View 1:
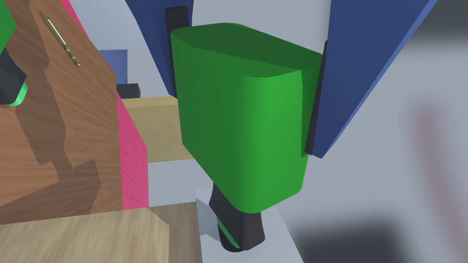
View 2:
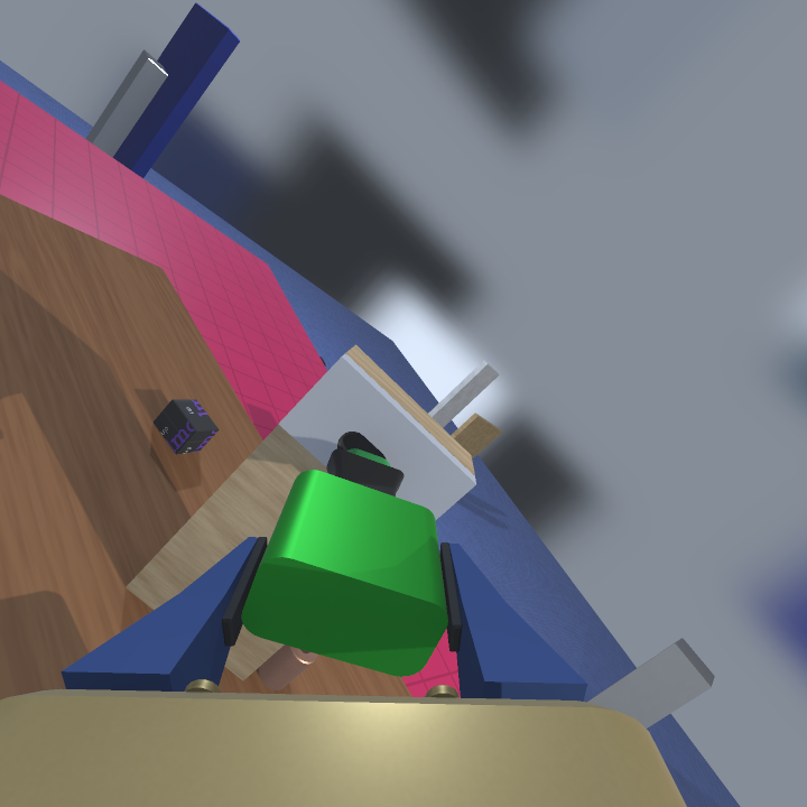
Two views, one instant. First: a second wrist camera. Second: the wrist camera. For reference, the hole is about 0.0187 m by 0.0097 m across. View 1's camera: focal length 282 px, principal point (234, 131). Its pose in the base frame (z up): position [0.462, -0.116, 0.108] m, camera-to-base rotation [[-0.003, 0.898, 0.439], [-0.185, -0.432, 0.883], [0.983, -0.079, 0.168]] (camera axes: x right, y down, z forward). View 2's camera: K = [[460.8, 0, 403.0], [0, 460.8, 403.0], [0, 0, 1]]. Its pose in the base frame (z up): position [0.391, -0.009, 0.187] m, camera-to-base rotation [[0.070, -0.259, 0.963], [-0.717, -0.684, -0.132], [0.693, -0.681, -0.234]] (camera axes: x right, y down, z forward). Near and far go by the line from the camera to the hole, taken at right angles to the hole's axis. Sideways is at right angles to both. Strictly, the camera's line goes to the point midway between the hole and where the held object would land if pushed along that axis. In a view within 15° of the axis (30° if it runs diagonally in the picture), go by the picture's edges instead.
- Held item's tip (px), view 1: (235, 229)
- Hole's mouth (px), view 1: (233, 231)
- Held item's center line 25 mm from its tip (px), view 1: (236, 181)
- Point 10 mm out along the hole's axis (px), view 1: (233, 212)
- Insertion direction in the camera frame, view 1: [0.00, 0.90, 0.44]
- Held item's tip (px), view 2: (366, 463)
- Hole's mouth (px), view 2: (362, 454)
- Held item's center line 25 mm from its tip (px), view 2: (361, 502)
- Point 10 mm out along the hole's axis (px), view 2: (357, 465)
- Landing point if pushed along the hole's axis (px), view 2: (368, 459)
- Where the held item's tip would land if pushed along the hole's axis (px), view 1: (235, 236)
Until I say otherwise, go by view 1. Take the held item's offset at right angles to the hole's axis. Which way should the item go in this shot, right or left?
It should go left.
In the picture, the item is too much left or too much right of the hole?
Too much right
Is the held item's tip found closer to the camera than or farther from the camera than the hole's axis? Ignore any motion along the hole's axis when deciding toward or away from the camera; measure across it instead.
Closer
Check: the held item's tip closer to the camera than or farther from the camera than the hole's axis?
Closer
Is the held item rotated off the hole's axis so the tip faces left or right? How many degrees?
1 degree left
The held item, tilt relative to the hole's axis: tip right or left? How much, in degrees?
1 degree left
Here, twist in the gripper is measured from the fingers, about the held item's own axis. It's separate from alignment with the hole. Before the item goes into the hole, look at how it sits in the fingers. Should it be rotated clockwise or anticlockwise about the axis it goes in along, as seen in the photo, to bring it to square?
It should be rotated anticlockwise.
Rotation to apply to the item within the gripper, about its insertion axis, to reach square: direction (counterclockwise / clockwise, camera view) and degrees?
counterclockwise, 20°
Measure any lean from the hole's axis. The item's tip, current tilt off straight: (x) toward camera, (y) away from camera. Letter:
y
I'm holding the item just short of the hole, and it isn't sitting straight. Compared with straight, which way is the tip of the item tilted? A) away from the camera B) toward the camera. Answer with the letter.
A
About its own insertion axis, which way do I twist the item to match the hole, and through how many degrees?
Clockwise, through 22 degrees.
